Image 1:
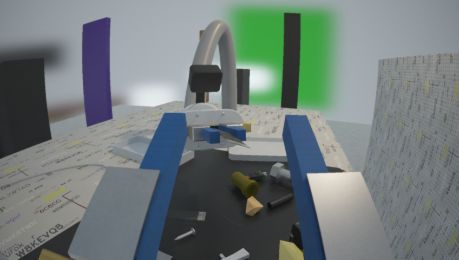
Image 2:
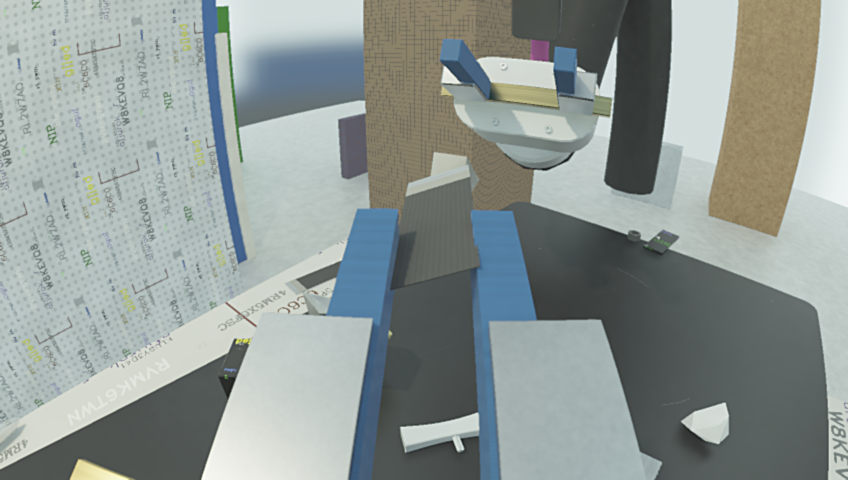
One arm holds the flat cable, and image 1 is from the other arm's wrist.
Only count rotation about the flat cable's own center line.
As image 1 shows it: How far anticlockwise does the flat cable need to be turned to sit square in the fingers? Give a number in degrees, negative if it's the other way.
20
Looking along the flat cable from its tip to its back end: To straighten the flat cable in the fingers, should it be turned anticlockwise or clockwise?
Anticlockwise
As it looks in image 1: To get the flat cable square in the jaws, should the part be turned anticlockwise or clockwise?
Anticlockwise
